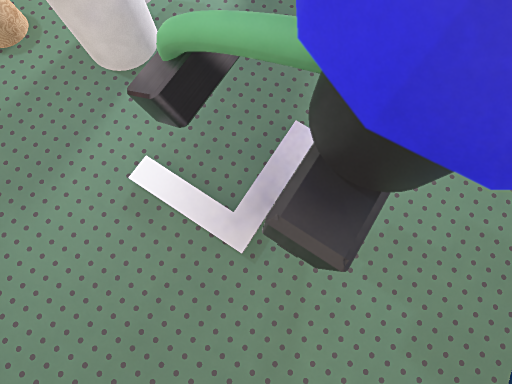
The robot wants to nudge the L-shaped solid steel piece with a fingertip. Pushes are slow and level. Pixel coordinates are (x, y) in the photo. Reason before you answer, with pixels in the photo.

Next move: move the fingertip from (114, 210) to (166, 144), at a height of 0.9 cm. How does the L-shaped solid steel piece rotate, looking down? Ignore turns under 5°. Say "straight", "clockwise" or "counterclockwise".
Center of mass: (233, 190)
Looking along the push, its line passes 7.4 cm left of the center of mass.
Pushing on the left turns it clockwise.
Answer: clockwise
